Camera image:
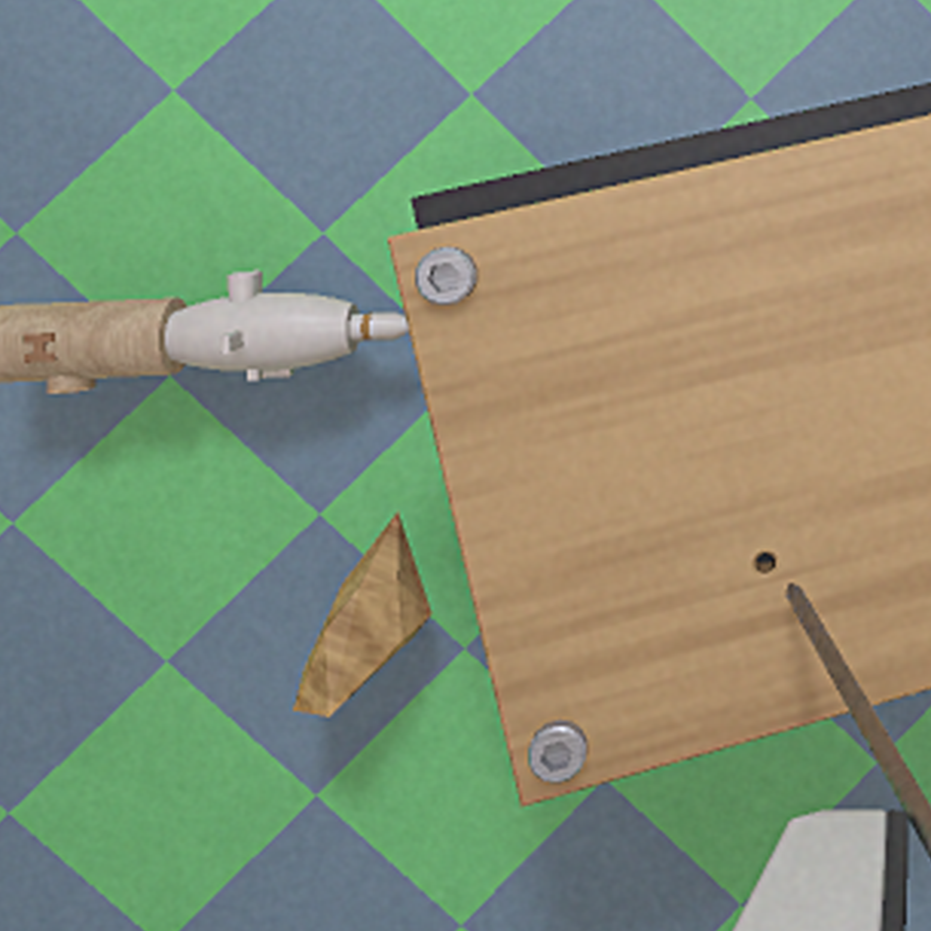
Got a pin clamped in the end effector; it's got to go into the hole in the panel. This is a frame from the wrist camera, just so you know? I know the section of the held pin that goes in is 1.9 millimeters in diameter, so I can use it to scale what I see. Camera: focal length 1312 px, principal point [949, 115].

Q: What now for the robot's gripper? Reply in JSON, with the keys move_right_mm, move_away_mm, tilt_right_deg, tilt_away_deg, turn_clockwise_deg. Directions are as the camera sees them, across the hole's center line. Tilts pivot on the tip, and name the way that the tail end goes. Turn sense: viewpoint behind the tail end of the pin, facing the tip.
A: {"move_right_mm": -2.7, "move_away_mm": -2.5, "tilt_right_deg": -10, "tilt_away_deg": 0, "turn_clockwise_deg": 0}
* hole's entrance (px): [765, 564]
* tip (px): [789, 584]
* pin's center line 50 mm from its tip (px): [912, 799]
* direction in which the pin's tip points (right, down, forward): [-0.31, 0.00, 0.95]
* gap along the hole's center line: 0 mm
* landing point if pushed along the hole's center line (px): [789, 583]
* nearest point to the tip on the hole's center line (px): [765, 565]
